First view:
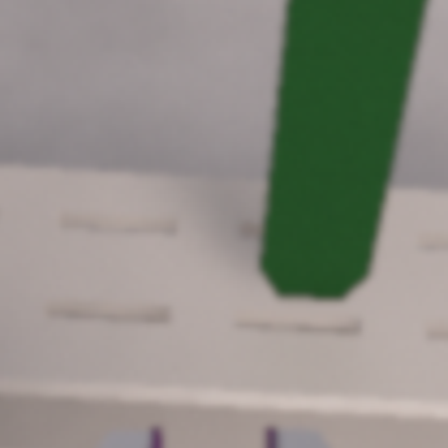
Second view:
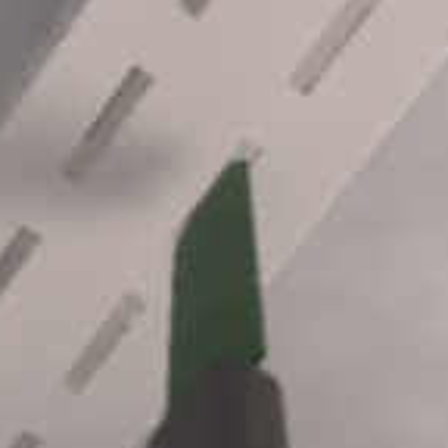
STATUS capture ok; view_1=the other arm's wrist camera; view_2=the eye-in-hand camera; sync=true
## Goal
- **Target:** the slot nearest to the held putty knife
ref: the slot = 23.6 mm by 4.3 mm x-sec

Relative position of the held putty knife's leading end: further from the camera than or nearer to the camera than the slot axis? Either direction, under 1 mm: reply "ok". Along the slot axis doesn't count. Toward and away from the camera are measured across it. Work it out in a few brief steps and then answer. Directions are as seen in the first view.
The first view: leading end at (310,299), slot at (298,321)
The second view: leading end at (210,190), slot at (214,196)
Let g be the gap along the axis, d the offset away from the first view's camera, and s the offset to the right in the first view
s ≈ 1.5 mm
In the first view it looks 4.5 mm out along the axis: 0.64 g + 0.77 d = 4.5
In the second view it looks -1.1 mm out along the axis: 0.37 g - 0.64 d - 0.67 s = -1.1
Solving: g = 4.0 mm, d = 2.5 mm
Answer: further
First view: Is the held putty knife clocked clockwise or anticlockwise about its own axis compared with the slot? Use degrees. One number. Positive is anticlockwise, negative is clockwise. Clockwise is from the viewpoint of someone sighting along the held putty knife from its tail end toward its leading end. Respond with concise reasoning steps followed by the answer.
Across its leading end, its midline runs from (277,297) to (342,300)
Matched to the slot, that would run from (277,297) to (342,300)
So it's rolled about 0°
Answer: 0
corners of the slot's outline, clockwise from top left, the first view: (235,309), (360,316), (361,334), (235,327)
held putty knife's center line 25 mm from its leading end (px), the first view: (324,204)
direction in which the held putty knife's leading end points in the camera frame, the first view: [-0.05, 0.60, 0.80]
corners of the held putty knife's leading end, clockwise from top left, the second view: (229,161), (232,163), (190,217), (188,216)
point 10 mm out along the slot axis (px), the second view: (215,218)
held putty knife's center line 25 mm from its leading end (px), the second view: (211,249)
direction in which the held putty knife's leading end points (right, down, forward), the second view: [-0.01, -0.42, 0.91]
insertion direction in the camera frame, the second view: [-0.01, -0.42, 0.91]
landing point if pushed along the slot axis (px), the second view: (209,181)
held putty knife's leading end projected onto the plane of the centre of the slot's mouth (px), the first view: (307,312)
